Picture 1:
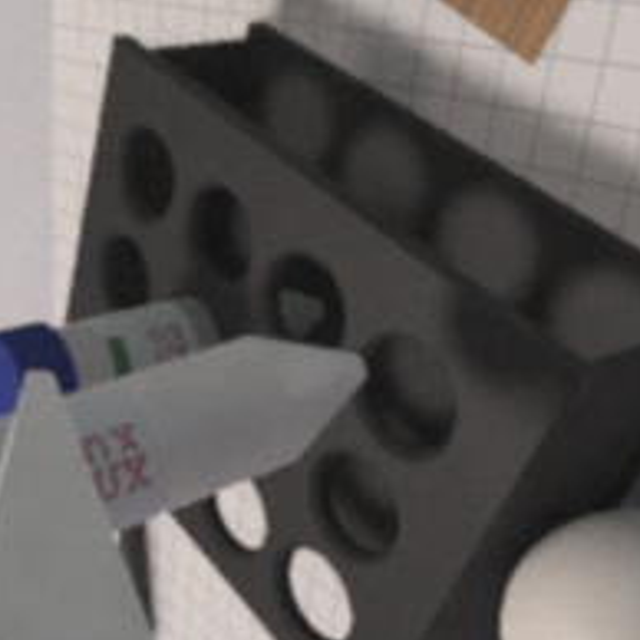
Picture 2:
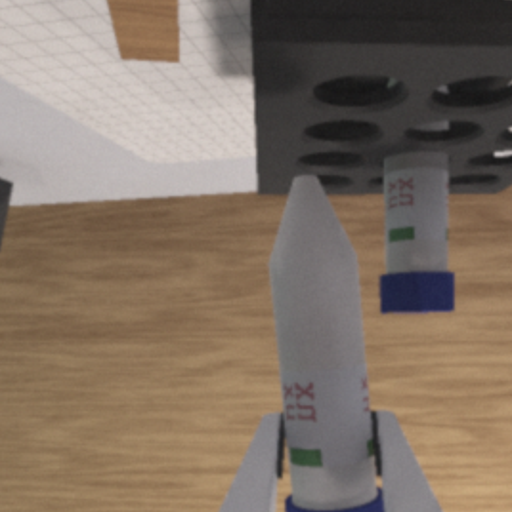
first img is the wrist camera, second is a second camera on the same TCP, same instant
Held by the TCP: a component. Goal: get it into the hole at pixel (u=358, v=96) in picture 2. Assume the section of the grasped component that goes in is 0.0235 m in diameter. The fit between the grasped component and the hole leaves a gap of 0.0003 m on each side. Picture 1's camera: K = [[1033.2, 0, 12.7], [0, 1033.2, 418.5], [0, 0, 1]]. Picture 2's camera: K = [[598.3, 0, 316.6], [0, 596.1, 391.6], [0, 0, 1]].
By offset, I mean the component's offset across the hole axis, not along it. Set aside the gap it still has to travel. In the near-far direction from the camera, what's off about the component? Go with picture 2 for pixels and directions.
It's too near the camera.
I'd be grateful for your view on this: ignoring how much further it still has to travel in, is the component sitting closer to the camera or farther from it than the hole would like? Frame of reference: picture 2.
closer
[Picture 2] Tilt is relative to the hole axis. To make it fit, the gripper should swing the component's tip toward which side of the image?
Right
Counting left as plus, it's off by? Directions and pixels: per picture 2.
14.3 mm
